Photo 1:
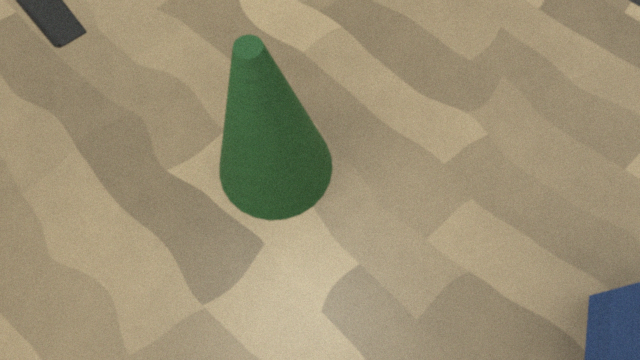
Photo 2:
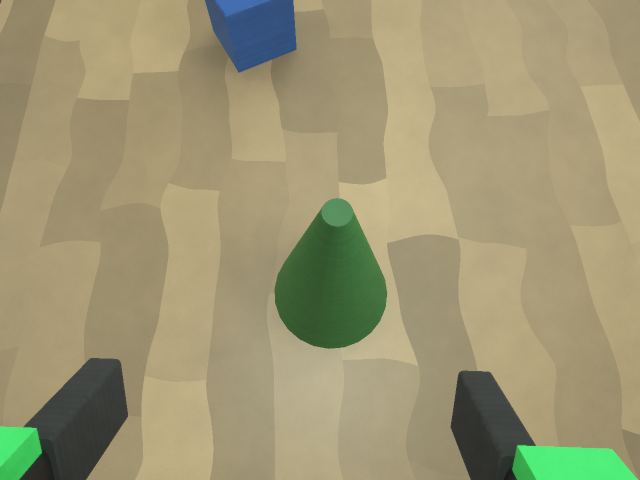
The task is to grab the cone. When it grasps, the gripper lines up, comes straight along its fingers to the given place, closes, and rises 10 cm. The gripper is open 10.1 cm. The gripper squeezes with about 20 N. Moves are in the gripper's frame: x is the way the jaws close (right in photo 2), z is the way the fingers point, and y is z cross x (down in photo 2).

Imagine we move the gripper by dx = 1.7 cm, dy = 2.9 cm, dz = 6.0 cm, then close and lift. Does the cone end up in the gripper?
No.

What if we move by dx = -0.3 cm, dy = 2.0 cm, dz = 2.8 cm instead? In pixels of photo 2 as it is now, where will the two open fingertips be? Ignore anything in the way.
(157, 386) and (417, 395)

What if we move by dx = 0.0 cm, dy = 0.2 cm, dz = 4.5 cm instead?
(177, 322) and (421, 330)
